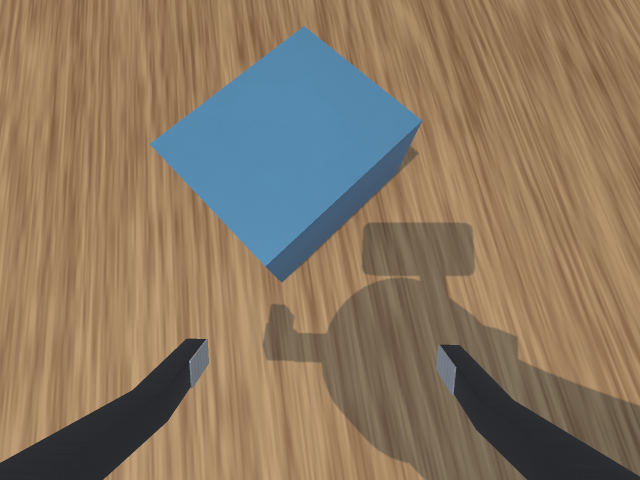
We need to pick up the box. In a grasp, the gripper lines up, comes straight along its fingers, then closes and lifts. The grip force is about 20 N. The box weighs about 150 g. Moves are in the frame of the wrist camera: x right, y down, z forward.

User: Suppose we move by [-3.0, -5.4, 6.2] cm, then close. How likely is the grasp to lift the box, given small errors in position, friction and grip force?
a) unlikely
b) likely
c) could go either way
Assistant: a

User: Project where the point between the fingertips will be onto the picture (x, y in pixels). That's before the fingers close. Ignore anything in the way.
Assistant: [269, 222]

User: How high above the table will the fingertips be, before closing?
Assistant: 2.8 cm

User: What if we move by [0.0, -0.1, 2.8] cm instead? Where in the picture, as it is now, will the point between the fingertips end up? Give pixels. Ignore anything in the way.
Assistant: [321, 330]

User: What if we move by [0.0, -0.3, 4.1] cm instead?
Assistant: [321, 317]
